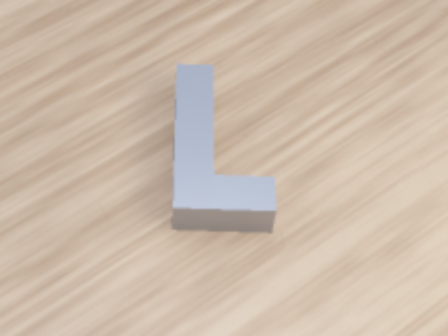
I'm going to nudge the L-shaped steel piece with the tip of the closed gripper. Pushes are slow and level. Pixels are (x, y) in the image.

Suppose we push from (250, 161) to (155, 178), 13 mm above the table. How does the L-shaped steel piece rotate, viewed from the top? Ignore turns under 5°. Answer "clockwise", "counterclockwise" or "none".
clockwise

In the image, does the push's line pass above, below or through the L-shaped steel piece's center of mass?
Below it

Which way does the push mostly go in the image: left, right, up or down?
left
